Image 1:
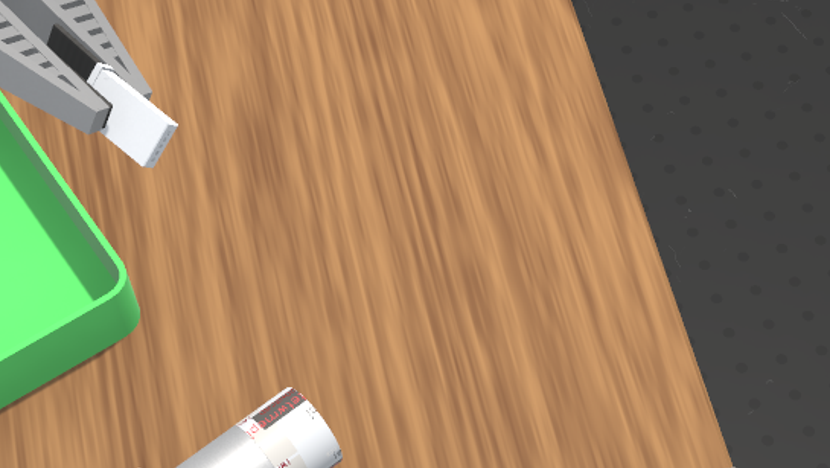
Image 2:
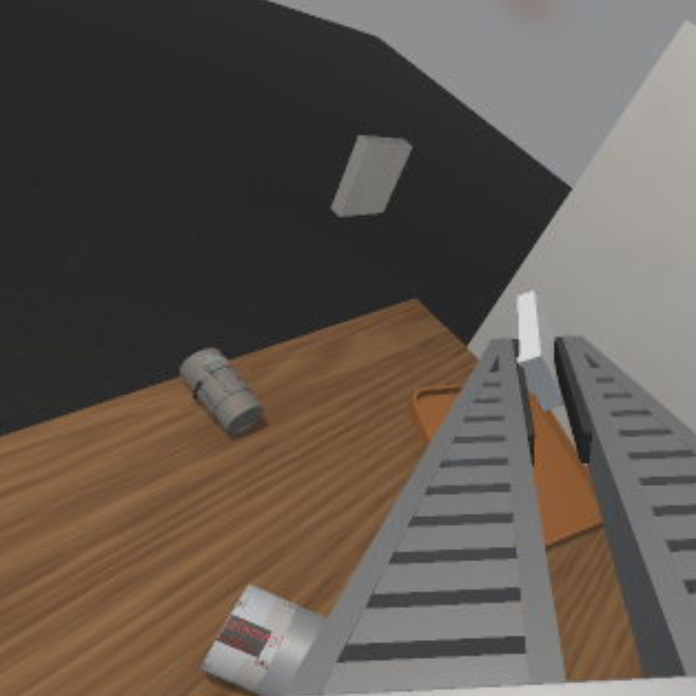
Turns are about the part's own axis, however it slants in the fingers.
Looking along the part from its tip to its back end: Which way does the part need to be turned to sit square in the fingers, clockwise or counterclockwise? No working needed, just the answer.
counterclockwise
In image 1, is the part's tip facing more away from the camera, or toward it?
toward
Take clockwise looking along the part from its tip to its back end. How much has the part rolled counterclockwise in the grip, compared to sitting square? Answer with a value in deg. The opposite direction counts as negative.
-23
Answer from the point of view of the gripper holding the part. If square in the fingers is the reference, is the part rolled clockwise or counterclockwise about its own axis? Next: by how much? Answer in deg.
23 deg counterclockwise
